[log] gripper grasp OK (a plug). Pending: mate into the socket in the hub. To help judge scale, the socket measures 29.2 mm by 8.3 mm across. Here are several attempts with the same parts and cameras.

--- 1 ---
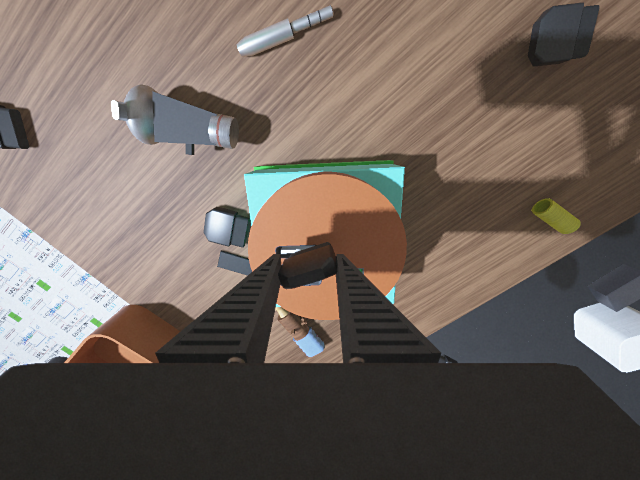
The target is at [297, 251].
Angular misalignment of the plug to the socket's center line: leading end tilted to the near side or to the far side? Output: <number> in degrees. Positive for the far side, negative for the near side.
+2

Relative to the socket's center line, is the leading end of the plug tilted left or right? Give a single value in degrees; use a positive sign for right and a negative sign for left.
+2

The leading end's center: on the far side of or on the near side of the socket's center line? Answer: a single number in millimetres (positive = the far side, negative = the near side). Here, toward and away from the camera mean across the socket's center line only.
-1.7
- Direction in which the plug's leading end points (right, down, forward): [0.04, -0.32, 0.95]

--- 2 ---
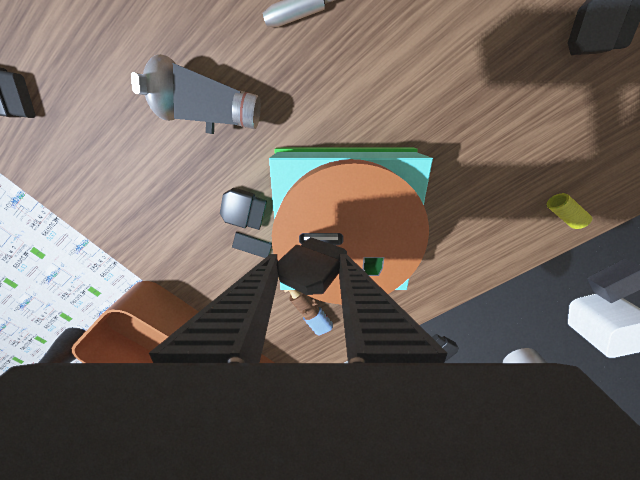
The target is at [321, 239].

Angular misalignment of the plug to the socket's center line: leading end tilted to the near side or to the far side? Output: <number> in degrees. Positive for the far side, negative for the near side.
-12

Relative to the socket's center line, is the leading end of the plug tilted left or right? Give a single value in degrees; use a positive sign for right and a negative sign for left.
+33

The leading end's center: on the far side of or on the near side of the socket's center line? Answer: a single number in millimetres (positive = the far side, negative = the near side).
+0.5
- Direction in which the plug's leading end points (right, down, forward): [0.53, -0.54, 0.65]

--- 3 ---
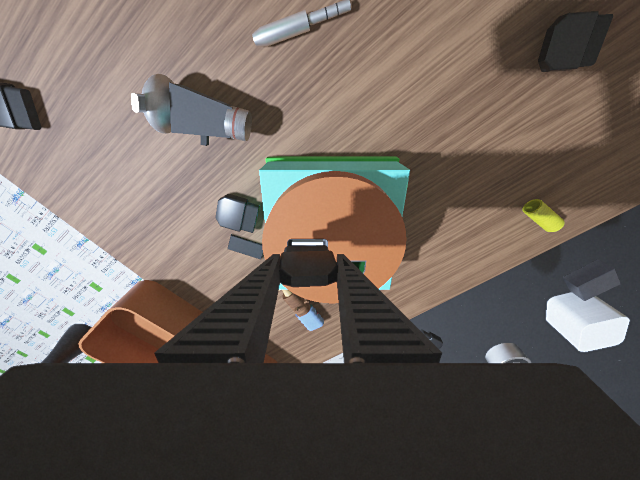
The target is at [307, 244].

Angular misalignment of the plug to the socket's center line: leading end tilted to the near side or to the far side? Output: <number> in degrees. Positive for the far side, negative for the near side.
+5

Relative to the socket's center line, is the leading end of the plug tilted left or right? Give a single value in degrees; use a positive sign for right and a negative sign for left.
-5

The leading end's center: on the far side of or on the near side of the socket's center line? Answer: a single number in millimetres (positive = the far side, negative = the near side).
-5.5
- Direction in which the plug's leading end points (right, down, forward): [-0.10, -0.40, 0.91]

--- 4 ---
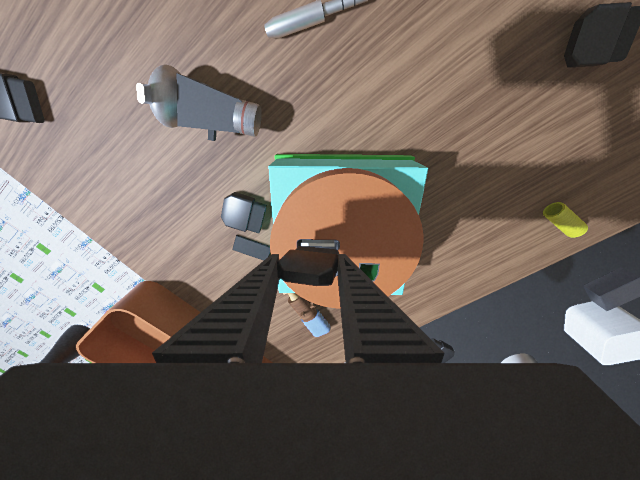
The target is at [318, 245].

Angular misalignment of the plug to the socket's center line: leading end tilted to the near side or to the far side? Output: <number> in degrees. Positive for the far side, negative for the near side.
+7

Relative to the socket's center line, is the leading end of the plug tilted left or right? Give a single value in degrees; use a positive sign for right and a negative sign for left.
+13

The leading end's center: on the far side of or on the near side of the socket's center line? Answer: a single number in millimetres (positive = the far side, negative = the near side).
+0.3
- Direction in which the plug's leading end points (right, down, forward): [0.24, -0.32, 0.92]

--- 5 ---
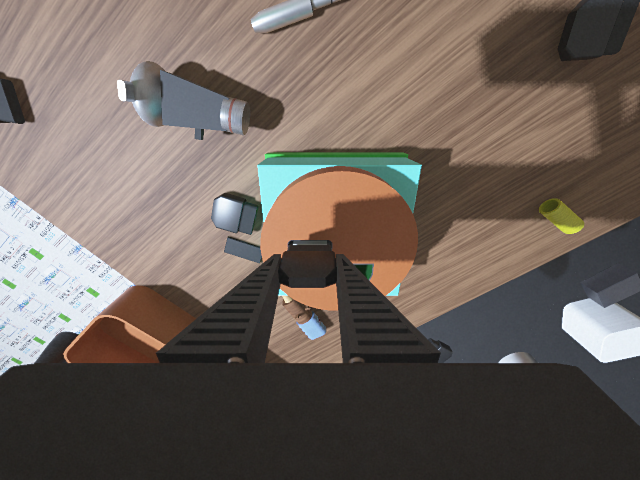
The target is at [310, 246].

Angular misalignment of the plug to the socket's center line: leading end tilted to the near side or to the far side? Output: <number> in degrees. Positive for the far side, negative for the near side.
0

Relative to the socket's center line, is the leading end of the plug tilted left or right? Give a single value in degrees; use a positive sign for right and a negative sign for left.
0

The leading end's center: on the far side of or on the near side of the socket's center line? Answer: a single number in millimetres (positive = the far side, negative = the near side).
0.0
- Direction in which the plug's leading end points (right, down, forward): [0.00, -0.44, 0.90]

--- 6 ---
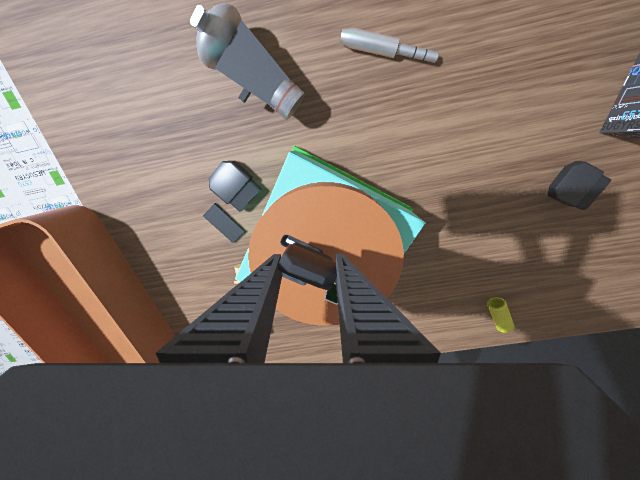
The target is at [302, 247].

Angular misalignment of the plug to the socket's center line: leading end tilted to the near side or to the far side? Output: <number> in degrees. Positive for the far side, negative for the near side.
+7

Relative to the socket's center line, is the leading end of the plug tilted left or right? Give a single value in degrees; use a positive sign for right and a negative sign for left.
+3

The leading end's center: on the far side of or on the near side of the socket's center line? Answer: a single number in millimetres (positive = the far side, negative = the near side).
+2.1
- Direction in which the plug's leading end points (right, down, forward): [0.04, -0.25, 0.97]

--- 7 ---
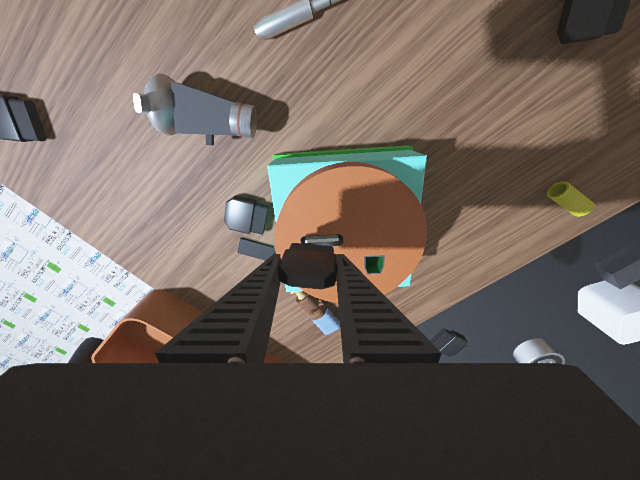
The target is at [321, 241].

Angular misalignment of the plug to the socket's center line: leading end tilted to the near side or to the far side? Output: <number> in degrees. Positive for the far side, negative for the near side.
0

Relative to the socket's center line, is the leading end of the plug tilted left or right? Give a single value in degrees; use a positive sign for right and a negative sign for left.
+3

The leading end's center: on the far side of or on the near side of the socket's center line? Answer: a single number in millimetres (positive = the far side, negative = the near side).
+0.7
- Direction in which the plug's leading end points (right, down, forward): [0.06, -0.45, 0.89]

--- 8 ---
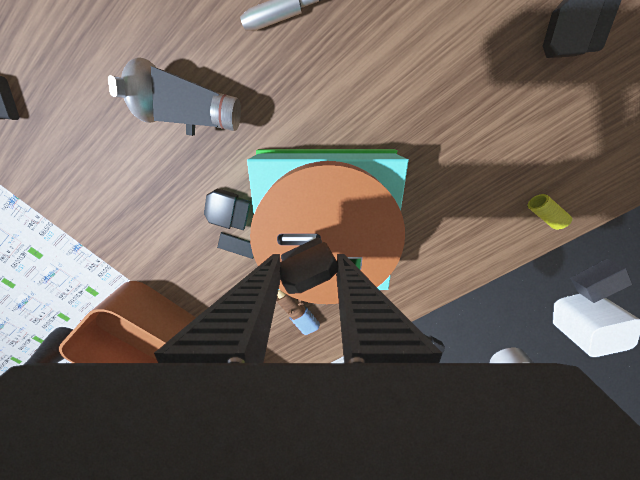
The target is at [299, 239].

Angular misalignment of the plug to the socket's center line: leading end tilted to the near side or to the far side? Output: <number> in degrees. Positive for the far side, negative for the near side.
+3

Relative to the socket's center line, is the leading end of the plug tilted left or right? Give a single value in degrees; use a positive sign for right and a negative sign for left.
-13

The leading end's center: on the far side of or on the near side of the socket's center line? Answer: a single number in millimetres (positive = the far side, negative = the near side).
+2.4
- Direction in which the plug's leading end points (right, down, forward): [-0.23, -0.42, 0.88]
